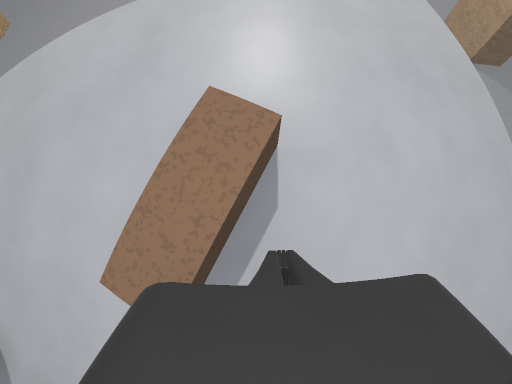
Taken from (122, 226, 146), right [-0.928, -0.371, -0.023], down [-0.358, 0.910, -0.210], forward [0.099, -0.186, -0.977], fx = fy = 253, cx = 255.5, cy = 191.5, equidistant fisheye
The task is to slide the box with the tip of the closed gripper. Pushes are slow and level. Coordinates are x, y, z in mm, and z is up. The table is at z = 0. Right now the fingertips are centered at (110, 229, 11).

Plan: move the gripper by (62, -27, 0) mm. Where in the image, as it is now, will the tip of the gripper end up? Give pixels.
(194, 172)

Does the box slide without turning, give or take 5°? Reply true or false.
false

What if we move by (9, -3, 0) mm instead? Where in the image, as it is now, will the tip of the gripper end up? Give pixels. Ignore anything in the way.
(267, 247)

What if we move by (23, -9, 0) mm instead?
(247, 226)

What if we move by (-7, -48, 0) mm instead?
(321, 181)

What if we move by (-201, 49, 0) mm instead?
(482, 381)

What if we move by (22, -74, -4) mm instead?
(288, 127)
